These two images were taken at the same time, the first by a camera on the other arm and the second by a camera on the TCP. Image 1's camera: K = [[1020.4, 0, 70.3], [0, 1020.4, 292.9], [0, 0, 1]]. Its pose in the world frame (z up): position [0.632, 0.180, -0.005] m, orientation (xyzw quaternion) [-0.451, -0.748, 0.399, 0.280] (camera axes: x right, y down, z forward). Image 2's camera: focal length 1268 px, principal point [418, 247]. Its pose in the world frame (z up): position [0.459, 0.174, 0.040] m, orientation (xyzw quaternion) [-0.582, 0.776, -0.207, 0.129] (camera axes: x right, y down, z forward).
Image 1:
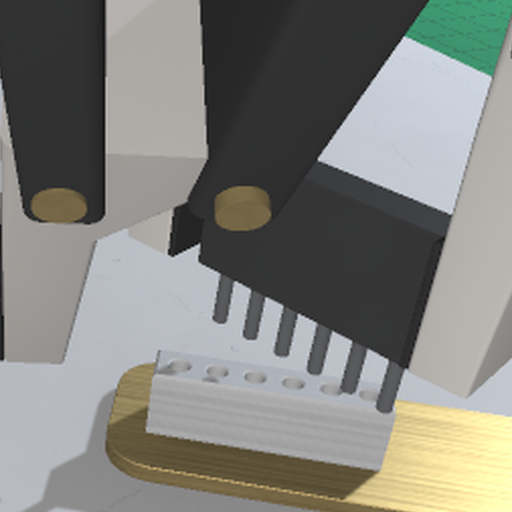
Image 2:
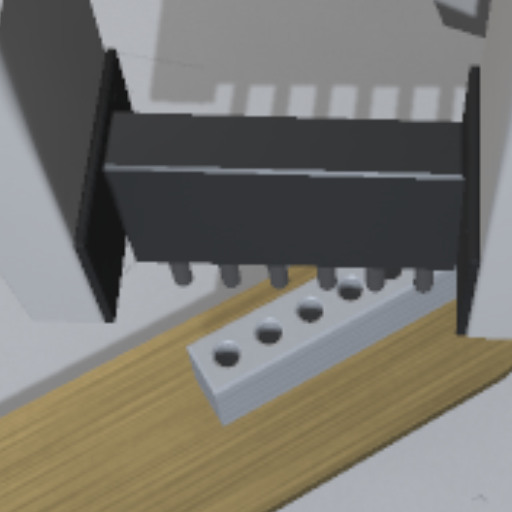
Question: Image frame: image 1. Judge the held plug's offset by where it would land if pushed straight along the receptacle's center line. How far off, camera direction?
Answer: 1.1 mm too close to the camera.

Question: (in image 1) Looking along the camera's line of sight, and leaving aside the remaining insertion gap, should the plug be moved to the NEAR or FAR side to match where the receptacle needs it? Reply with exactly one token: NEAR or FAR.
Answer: FAR

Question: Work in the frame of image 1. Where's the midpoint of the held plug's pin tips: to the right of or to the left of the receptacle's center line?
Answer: right

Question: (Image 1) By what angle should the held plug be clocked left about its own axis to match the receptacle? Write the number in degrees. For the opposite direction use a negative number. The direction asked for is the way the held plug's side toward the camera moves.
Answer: -33.2

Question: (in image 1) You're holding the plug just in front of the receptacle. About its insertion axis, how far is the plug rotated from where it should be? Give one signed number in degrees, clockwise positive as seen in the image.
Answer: +33.2°

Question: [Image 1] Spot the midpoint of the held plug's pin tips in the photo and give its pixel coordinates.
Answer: [297, 361]

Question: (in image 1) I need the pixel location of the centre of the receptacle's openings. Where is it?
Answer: [273, 379]

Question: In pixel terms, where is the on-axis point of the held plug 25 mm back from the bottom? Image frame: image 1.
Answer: [337, 191]

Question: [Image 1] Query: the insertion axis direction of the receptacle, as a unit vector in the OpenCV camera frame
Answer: [-0.06, 0.85, 0.53]

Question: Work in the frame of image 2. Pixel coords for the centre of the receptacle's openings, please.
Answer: [330, 299]

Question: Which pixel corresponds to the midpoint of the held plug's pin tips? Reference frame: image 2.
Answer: [303, 281]

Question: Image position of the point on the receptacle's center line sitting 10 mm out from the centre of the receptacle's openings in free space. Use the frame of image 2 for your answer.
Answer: [328, 256]

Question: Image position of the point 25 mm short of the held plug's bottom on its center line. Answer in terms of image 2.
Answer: [286, 152]

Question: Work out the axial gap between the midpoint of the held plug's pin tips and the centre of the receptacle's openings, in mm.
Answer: 4.4 mm

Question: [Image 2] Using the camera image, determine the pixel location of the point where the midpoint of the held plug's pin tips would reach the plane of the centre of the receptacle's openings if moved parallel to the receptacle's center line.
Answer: [305, 299]

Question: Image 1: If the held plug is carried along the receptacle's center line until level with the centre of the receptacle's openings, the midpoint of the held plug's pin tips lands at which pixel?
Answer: [291, 388]

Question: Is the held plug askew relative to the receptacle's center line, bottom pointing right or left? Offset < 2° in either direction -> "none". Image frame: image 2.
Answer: none
